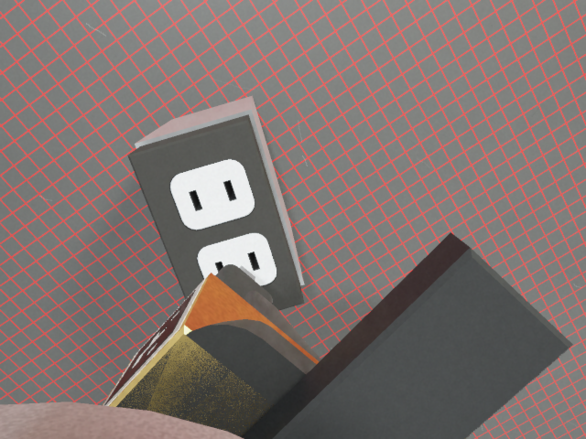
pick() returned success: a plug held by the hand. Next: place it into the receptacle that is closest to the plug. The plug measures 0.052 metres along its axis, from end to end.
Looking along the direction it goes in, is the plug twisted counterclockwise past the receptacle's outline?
Yes.
